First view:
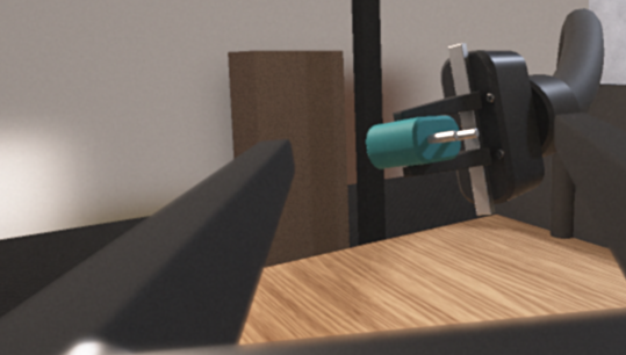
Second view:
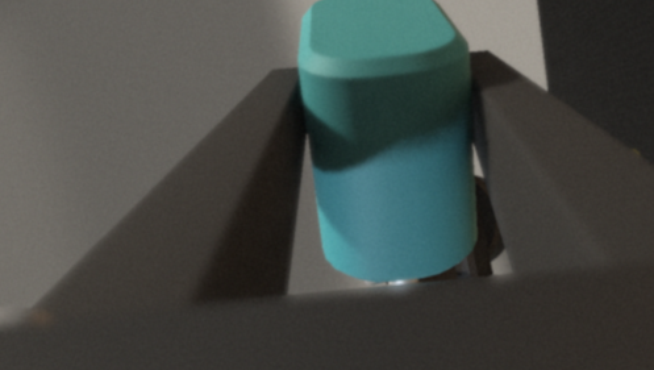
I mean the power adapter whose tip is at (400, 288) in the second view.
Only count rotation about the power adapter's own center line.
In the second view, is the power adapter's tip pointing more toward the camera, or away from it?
away

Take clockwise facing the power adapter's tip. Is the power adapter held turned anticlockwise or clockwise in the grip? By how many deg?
clockwise, 3°

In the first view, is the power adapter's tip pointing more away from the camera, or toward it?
toward

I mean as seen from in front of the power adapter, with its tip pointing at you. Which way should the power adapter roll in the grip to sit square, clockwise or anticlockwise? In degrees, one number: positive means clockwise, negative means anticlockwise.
-3
